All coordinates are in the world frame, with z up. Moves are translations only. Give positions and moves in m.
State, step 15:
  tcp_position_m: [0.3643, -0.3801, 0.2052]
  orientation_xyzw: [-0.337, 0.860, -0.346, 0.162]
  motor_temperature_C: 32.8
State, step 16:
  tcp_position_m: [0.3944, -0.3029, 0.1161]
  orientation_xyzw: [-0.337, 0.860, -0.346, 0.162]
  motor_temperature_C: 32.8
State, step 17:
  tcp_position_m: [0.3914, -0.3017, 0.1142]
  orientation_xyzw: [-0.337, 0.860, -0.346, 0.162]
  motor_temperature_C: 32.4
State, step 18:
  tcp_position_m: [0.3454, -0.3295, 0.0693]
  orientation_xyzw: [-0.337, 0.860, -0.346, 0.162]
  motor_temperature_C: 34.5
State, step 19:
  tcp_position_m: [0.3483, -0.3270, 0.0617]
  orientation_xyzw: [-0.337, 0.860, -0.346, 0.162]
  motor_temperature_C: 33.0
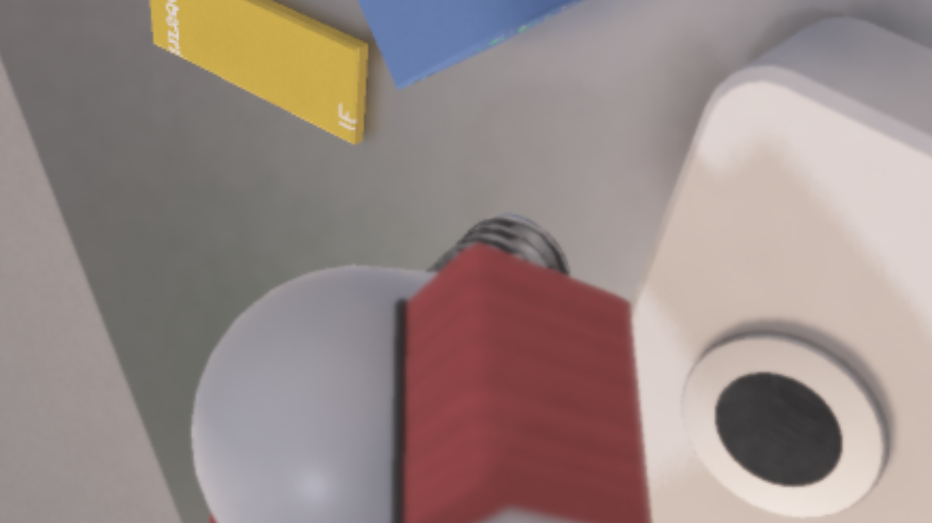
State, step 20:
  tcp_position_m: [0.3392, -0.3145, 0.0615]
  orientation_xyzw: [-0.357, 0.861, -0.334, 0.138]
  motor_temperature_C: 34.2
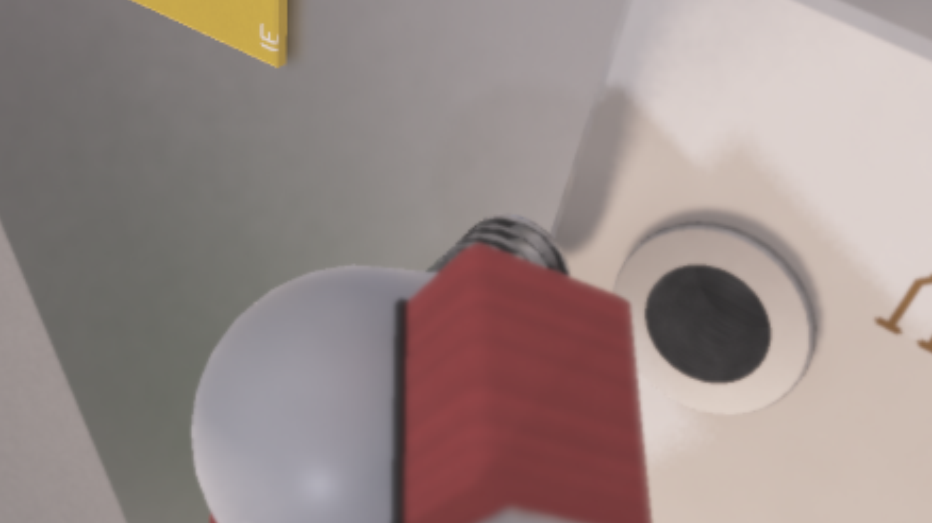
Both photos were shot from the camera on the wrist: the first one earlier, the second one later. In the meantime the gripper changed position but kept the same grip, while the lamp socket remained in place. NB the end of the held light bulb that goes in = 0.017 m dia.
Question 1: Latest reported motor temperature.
34.2 C

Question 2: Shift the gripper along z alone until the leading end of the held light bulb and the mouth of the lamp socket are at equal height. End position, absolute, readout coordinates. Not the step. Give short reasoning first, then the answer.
Now at [0.3392, -0.3145, 0.0615]
Move by [0.0000, 0.0000, -0.0039]
x: 0.3392 + 0.0000 = 0.3392
y: -0.3145 + 0.0000 = -0.3145
z: 0.0615 - 0.0039 = 0.0576
Answer: [0.3392, -0.3145, 0.0576]

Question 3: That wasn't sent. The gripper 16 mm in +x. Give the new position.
[0.3552, -0.3145, 0.0615]

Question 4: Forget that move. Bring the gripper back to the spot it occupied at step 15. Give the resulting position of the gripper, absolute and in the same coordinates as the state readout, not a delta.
[0.3643, -0.3801, 0.2052]
